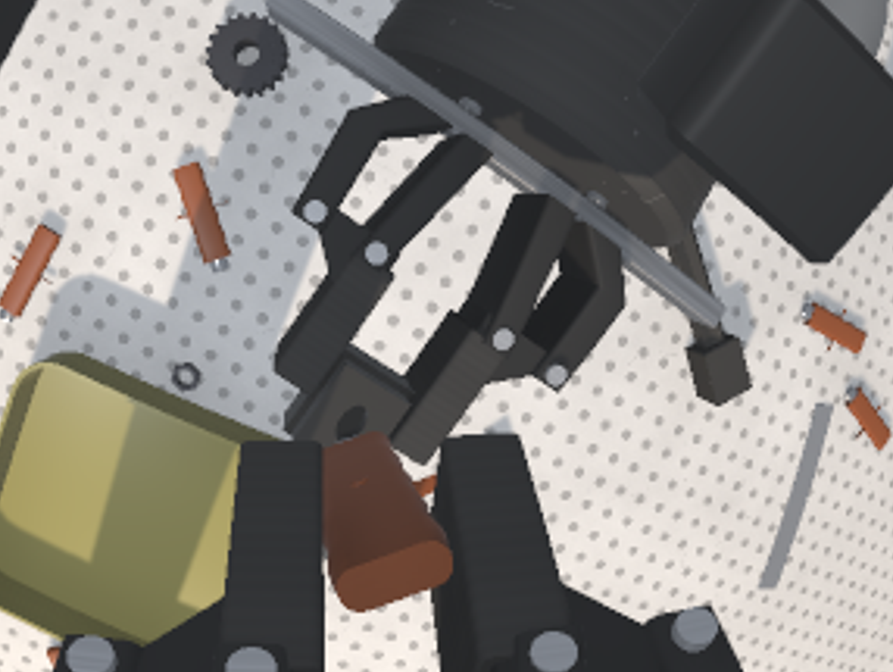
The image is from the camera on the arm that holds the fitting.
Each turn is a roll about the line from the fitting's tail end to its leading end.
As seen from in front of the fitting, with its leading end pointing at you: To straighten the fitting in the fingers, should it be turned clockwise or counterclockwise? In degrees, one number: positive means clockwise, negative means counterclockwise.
-19
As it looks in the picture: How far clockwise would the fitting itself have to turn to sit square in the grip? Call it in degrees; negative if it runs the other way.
19
